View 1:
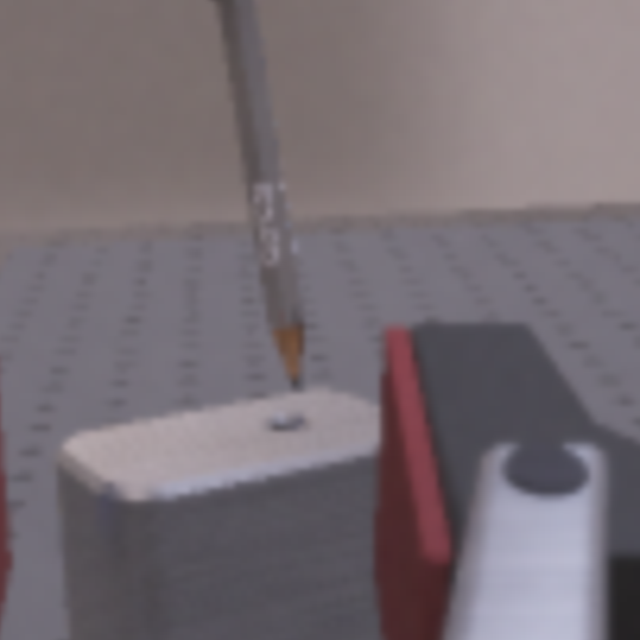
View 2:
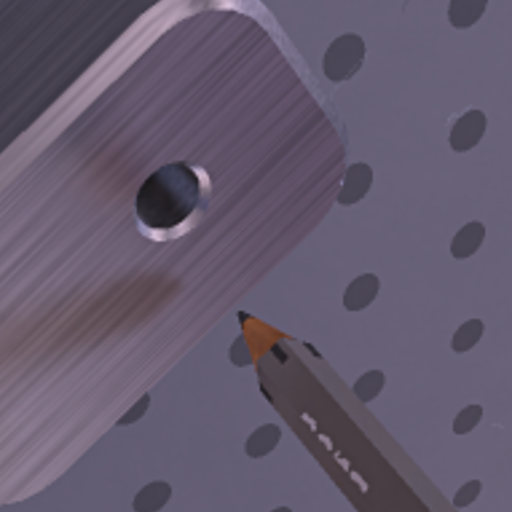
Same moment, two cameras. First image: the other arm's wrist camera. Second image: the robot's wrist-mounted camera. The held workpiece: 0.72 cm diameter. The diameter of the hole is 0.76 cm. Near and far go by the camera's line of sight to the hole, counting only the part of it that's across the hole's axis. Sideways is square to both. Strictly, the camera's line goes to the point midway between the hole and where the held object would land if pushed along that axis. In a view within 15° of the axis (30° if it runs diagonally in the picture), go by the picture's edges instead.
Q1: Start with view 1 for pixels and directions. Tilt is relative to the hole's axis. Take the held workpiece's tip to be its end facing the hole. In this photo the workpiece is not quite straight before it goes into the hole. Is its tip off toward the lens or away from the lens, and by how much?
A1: Toward the lens, 9°

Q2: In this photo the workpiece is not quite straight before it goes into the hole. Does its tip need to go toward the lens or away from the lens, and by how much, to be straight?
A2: Away from the lens, 9°

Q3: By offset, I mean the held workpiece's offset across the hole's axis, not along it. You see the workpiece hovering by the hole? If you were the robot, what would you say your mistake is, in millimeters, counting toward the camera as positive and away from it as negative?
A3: +9.8 mm

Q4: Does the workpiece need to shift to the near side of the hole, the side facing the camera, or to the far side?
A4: far

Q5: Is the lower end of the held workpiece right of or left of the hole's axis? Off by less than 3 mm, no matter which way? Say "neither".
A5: neither

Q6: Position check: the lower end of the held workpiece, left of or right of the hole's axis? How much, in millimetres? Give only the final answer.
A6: 2.0 mm right

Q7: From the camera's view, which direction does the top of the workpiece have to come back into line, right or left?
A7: Right

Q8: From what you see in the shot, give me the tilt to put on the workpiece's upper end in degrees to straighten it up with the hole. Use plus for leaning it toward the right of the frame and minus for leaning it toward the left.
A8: 7°
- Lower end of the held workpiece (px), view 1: (297, 391)
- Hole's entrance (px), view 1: (287, 422)
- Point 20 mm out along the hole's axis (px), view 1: (283, 314)
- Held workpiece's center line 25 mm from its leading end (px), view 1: (275, 249)
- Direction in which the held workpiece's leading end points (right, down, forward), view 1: [0.16, 0.98, 0.11]
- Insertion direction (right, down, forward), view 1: [0.04, 0.96, 0.28]
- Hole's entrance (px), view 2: (172, 201)
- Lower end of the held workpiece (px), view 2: (240, 313)
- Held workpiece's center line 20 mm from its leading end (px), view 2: (320, 408)
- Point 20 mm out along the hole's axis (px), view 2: (275, 311)
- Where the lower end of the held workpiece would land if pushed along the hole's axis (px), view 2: (199, 268)
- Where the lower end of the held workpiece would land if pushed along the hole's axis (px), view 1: (299, 439)

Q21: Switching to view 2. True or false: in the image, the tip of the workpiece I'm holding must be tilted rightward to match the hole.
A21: False

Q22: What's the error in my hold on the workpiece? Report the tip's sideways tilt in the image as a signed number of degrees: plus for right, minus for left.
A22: 2°
